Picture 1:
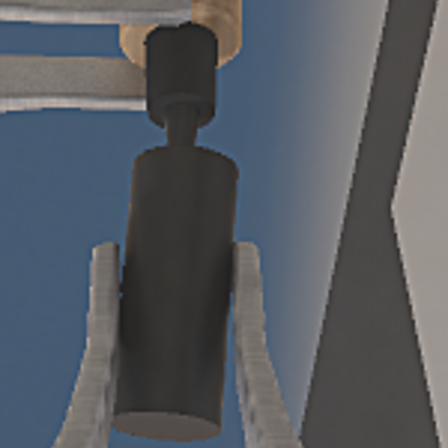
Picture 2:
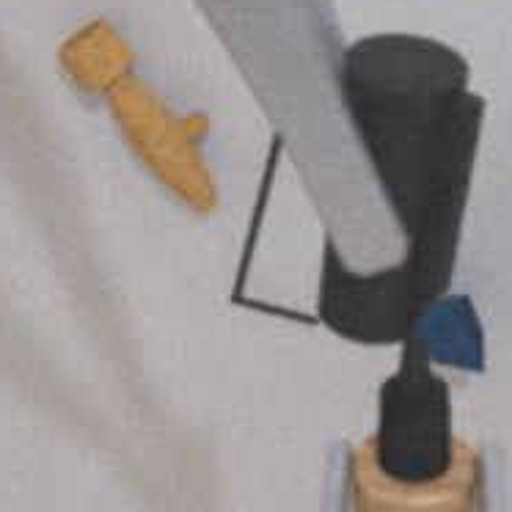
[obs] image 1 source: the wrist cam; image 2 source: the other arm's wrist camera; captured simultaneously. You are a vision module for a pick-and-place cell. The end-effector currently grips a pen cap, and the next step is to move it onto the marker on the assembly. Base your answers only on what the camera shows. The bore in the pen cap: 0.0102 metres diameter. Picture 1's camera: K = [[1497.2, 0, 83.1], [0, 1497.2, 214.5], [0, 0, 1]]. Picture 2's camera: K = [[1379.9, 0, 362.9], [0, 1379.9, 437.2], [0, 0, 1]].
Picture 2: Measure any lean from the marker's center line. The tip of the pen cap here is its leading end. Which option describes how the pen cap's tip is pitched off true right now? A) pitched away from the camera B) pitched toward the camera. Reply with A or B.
A
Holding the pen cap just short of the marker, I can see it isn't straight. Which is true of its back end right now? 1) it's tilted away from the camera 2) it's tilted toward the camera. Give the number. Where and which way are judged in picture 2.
2
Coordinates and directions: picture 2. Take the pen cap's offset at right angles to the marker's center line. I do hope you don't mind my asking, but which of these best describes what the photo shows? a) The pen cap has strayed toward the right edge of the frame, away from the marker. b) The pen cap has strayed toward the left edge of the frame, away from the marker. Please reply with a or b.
b
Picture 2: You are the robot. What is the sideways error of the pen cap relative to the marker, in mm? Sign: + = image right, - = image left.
-5.3 mm
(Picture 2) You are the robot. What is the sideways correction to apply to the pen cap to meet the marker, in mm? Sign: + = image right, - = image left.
+5.3 mm
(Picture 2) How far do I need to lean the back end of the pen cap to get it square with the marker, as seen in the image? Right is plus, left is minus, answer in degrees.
-7.6°
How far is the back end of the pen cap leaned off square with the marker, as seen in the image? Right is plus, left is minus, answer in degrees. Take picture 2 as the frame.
7.6°
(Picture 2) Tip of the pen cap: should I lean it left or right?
Right.
